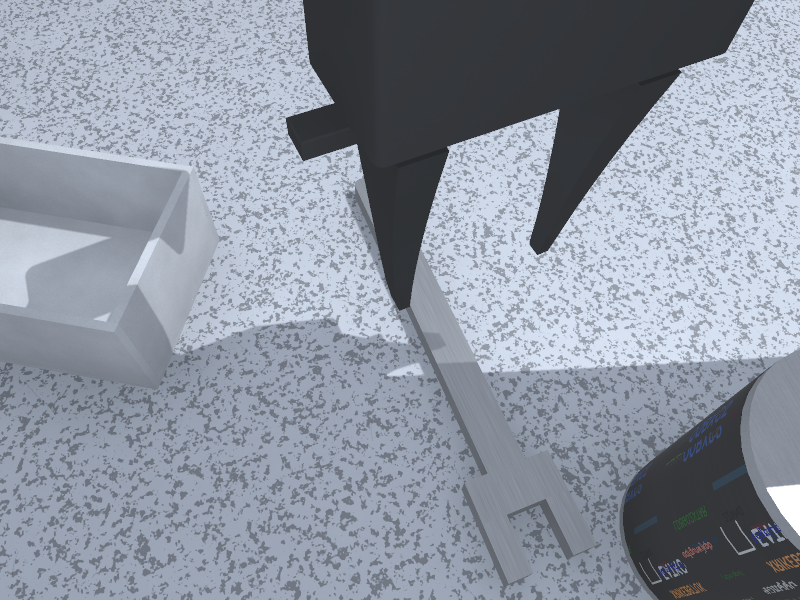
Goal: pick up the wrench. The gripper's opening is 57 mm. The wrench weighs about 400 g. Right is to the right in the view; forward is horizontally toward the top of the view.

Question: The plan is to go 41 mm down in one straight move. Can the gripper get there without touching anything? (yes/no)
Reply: yes
